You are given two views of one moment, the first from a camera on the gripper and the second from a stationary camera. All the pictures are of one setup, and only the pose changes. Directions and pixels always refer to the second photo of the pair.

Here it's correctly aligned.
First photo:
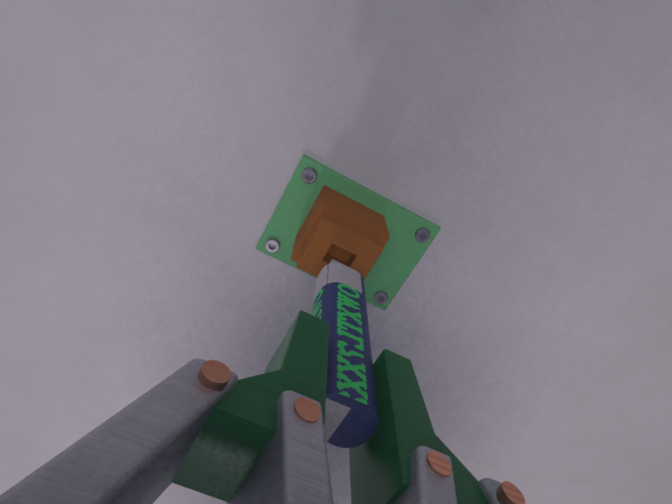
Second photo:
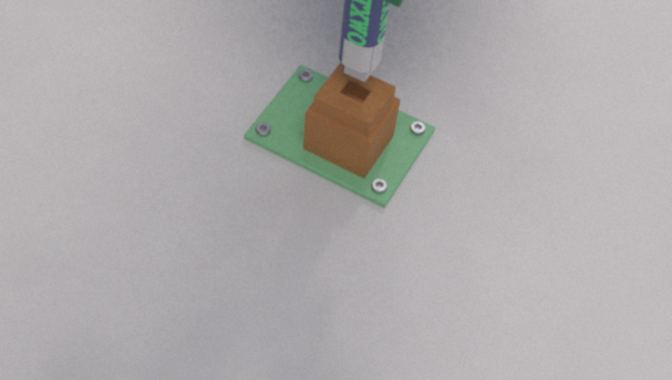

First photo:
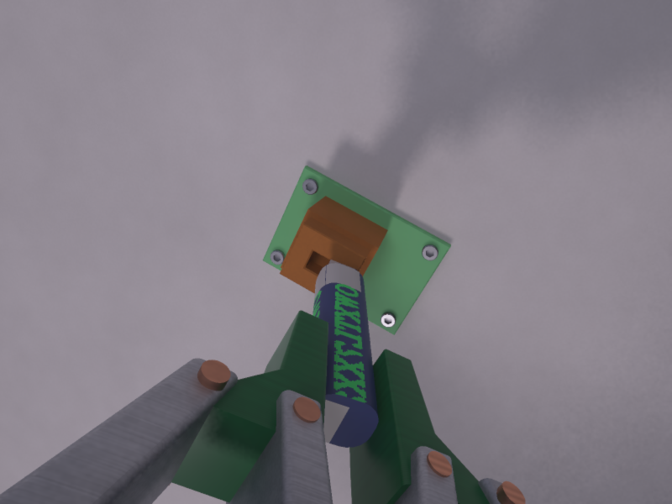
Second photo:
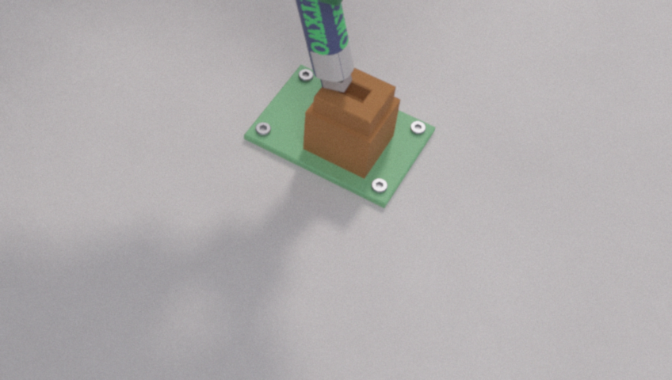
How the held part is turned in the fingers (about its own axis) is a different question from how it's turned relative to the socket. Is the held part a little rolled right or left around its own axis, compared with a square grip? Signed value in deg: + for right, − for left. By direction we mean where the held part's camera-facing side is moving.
5.2

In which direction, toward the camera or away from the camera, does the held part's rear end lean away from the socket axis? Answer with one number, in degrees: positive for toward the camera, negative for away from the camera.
-5.3

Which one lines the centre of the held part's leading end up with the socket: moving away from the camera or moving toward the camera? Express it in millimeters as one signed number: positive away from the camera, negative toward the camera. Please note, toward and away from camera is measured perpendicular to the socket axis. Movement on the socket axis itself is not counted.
-0.4

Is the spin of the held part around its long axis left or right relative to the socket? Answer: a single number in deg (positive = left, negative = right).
-2.1
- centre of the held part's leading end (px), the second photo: (337, 84)

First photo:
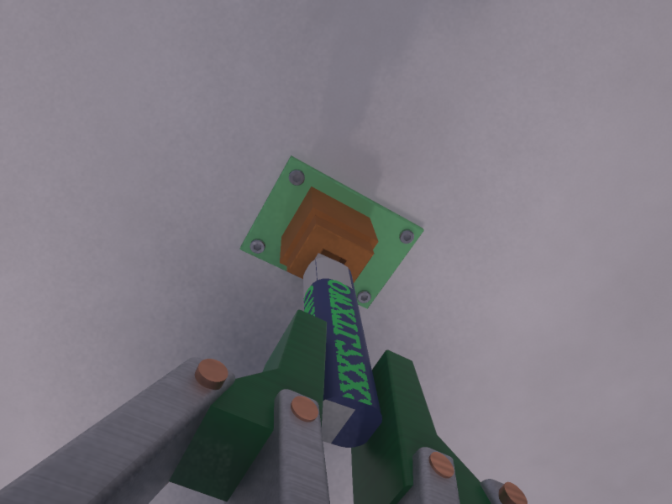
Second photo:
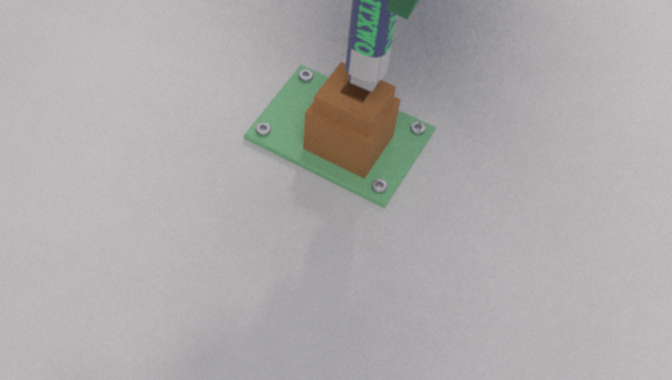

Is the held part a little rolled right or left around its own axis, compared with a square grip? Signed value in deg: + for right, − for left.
0.0

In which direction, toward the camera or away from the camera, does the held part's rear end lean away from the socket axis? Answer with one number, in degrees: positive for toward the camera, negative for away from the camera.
0.0

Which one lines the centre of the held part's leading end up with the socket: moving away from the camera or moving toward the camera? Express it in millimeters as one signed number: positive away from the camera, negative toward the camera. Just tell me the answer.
4.5

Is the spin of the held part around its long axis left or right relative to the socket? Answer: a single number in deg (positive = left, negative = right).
-2.3
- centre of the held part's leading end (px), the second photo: (364, 81)
